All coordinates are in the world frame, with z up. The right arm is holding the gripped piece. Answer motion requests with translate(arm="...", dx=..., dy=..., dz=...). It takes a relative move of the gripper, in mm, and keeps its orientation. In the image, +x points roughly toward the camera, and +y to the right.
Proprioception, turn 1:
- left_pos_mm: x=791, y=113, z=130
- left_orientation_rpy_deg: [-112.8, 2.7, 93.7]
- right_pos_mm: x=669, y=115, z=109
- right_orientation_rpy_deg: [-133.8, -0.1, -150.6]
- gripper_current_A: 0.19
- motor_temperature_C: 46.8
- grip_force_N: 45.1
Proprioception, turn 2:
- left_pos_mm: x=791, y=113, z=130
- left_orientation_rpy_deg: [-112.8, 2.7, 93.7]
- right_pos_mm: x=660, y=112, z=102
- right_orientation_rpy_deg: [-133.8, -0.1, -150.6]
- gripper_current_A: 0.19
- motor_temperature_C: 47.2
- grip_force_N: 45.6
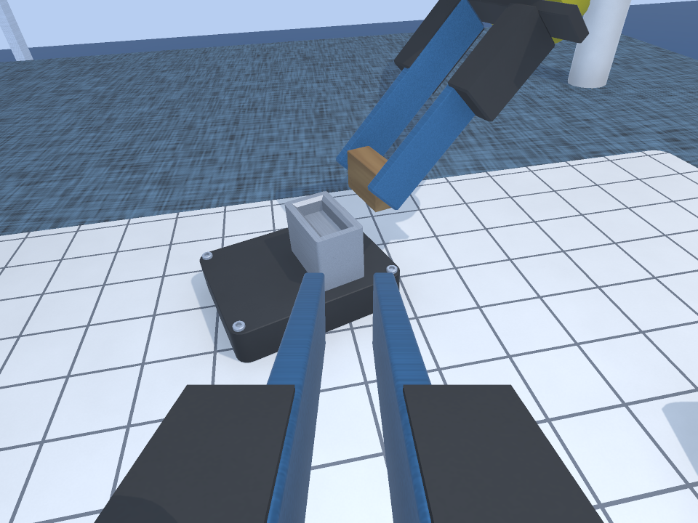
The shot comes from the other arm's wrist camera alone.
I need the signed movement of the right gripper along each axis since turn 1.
x=-9, y=-3, z=-7
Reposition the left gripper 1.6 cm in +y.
translate(arm="left", dx=0, dy=16, dz=0)
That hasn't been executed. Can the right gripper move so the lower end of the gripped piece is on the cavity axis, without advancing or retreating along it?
translate(arm="right", dx=17, dy=-28, dz=0)
